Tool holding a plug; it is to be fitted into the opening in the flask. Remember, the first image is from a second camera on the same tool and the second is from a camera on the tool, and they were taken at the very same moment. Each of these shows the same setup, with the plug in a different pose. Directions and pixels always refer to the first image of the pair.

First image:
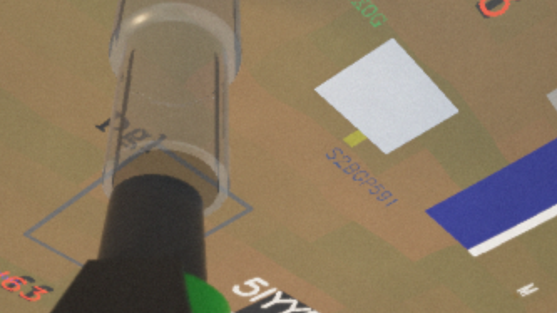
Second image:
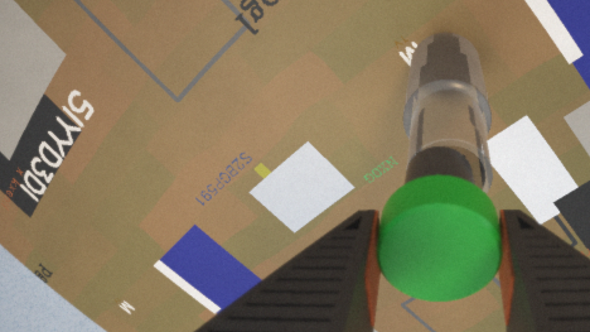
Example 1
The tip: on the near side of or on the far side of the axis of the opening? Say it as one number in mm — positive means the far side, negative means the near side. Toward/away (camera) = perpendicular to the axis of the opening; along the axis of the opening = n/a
3.6

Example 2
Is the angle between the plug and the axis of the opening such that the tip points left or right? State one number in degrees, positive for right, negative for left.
0

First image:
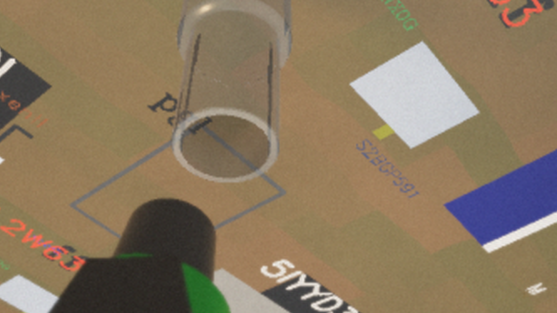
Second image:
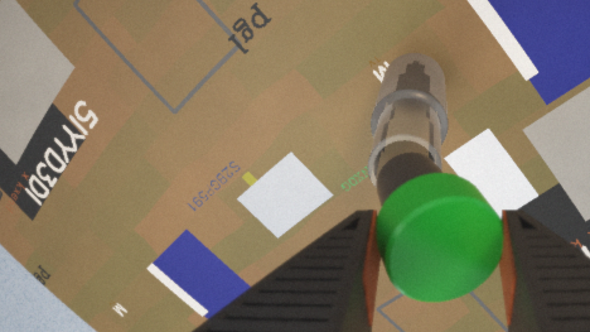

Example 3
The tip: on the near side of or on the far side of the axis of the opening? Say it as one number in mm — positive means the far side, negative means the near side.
-0.9

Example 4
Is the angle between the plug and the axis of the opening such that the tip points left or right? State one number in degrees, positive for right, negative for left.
3

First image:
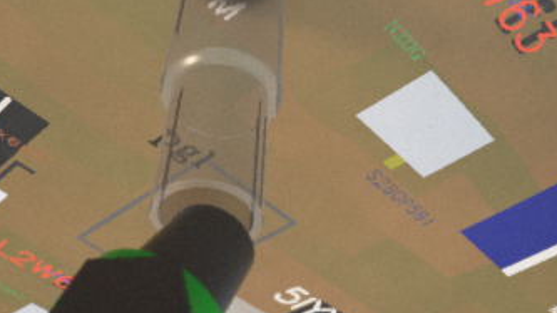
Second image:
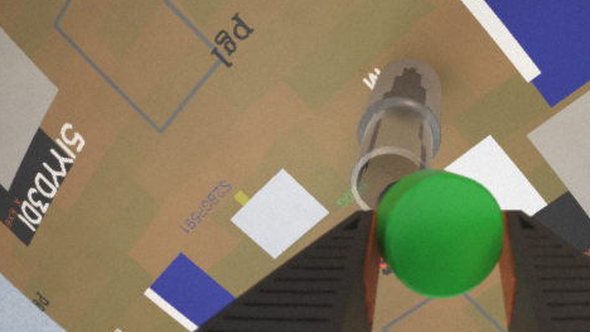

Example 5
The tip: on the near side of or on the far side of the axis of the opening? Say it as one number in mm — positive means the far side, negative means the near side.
-6.2

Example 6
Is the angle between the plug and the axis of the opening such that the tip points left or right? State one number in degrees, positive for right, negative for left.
21
